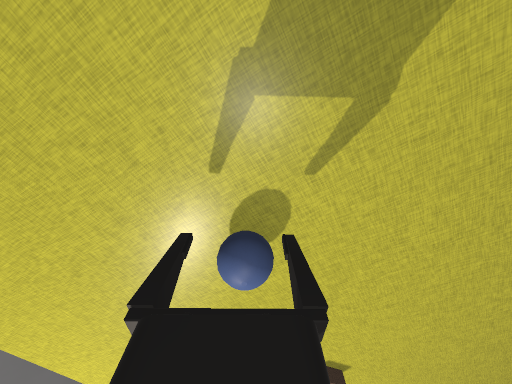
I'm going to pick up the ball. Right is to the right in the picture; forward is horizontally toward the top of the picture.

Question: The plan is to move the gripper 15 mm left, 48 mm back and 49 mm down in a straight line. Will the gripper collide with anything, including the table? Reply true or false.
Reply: true
